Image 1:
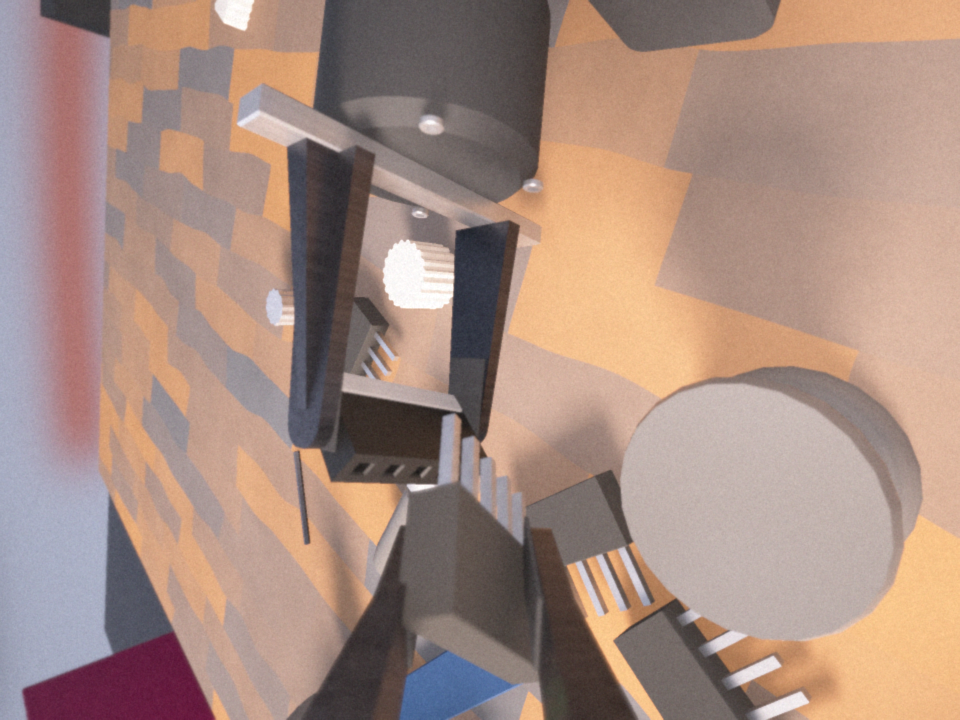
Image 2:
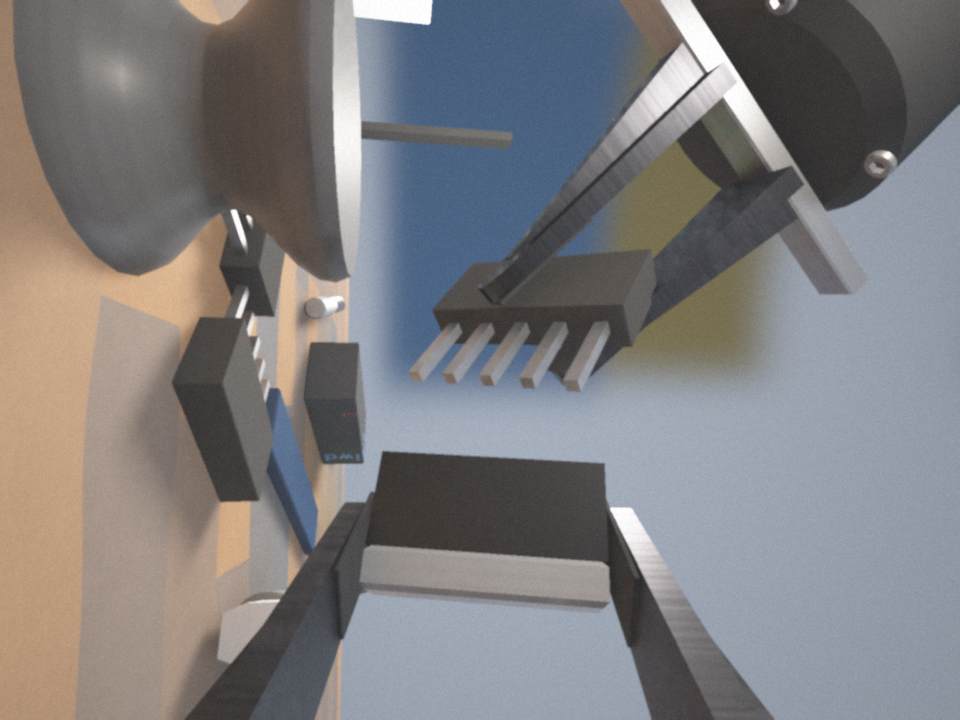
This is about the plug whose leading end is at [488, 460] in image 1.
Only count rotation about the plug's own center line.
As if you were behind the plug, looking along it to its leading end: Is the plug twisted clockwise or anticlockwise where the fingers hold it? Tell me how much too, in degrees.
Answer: Anticlockwise, 26.1°
